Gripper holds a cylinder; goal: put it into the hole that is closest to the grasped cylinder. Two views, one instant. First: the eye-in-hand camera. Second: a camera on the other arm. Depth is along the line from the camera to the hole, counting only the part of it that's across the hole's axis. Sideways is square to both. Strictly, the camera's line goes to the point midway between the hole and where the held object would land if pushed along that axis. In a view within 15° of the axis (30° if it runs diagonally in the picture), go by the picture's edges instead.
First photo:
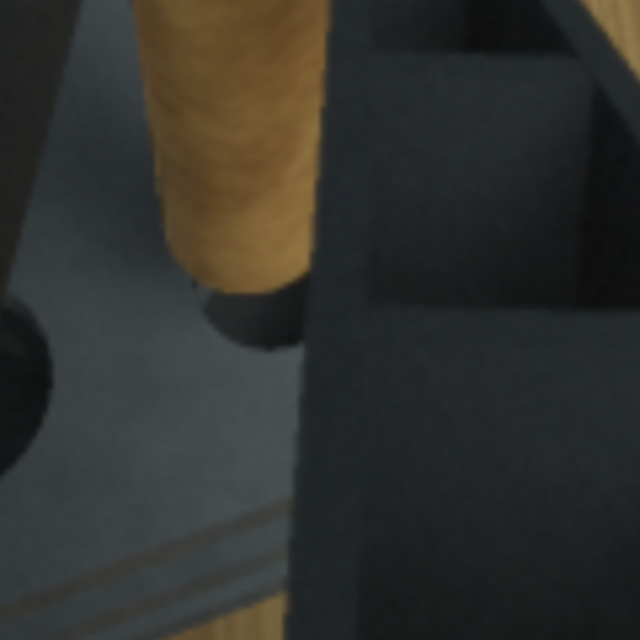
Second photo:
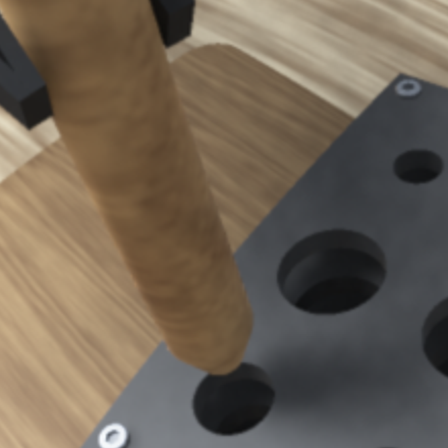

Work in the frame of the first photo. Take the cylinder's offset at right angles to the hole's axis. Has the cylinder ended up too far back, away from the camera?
No
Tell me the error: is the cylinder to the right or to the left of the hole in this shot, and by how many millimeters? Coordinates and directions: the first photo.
To the left, 2 millimeters
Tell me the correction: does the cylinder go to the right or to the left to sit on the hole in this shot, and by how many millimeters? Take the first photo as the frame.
To the right, 2 millimeters
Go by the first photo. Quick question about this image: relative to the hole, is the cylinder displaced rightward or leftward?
It's displaced leftward.
